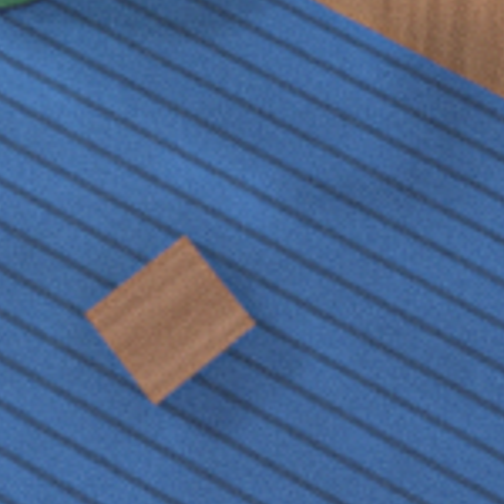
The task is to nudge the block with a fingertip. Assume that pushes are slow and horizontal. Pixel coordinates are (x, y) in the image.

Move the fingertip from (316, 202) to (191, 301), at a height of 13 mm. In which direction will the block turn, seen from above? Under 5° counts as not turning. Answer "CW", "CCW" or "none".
none
